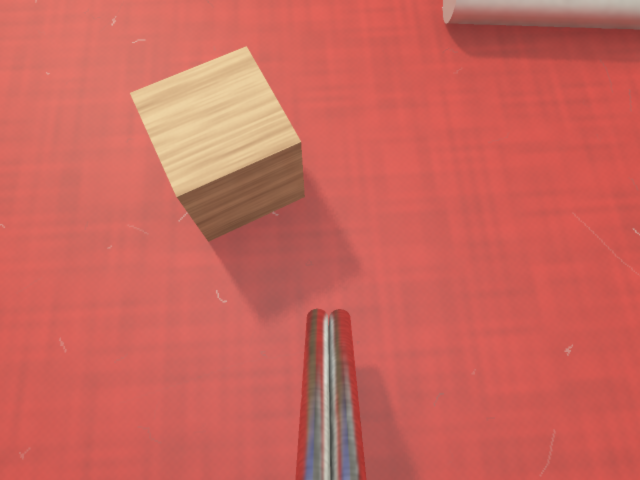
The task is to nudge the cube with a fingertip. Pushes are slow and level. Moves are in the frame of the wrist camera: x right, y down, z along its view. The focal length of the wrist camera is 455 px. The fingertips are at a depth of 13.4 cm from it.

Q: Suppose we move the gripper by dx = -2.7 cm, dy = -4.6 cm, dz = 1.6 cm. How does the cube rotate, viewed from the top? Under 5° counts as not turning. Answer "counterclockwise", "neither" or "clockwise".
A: neither

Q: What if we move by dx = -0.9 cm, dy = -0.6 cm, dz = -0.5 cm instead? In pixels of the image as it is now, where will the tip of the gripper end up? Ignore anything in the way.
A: [298, 325]

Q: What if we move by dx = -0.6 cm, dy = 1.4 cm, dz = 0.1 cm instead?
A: [306, 389]
